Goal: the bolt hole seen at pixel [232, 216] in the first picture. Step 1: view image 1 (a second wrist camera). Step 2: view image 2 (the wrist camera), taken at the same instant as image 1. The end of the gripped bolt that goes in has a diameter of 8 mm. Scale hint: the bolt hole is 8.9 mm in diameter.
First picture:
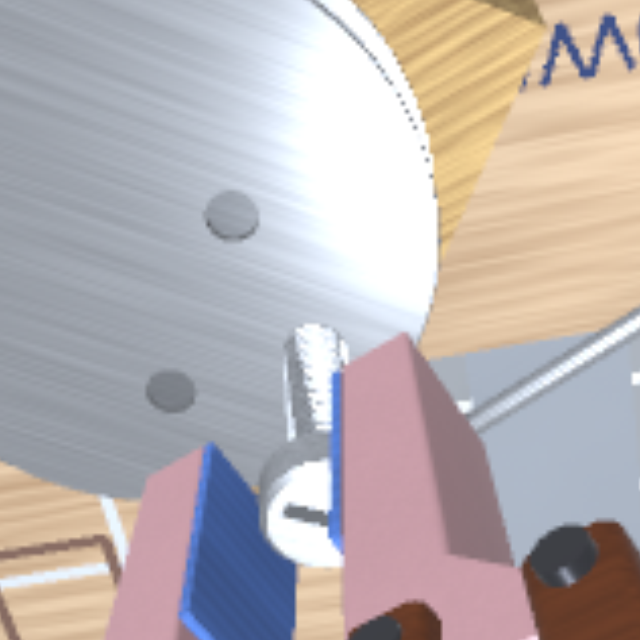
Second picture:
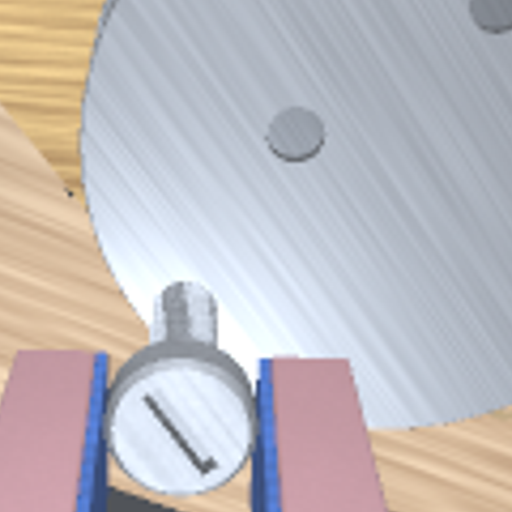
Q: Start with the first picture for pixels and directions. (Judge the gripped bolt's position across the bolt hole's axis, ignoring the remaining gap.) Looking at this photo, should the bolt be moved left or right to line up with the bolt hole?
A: It should be moved left.
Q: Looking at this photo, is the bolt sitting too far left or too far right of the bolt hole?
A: It's sitting too far right.
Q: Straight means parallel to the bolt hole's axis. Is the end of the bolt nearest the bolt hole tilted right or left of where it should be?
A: left
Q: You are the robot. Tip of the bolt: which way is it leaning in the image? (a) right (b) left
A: b
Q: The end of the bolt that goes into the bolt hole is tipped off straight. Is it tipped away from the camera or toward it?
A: toward
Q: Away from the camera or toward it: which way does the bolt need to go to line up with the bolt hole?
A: away
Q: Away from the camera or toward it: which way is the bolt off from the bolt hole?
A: toward
